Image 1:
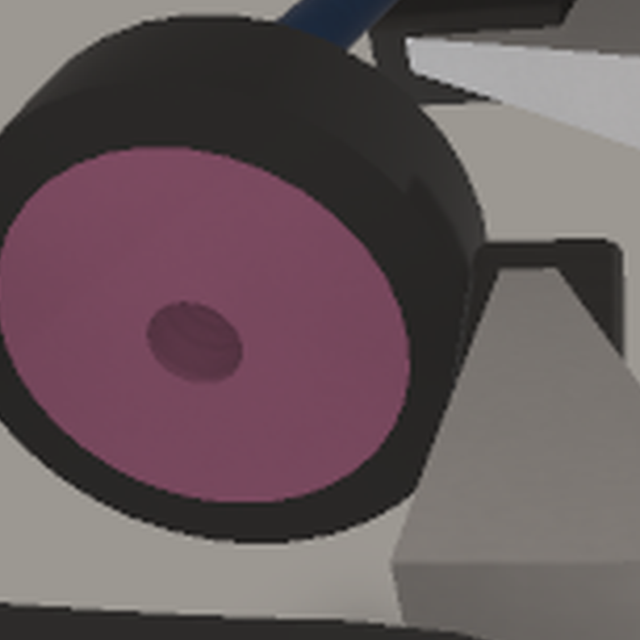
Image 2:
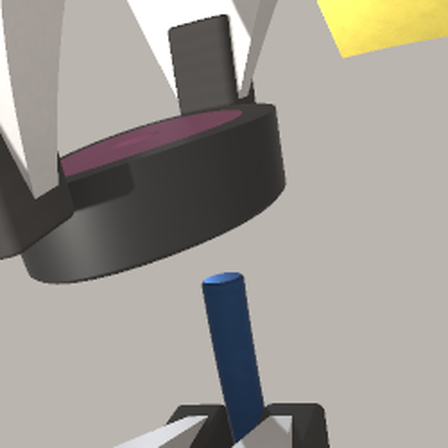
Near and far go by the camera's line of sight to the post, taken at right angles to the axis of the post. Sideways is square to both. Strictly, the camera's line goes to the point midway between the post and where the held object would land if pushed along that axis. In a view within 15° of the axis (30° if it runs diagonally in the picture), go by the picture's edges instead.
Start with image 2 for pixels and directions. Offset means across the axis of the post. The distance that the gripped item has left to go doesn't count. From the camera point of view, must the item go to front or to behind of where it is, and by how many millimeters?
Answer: To front, 5.3 mm

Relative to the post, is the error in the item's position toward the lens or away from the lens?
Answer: Away from the lens

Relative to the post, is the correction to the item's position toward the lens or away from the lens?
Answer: Toward the lens

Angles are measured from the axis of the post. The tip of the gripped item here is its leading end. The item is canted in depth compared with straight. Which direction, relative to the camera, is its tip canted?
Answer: Away from the camera

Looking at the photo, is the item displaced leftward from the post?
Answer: Yes

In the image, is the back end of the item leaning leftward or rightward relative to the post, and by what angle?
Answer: Leftward, 6.1°

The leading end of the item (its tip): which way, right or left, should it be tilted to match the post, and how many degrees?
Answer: Left, 6.1°
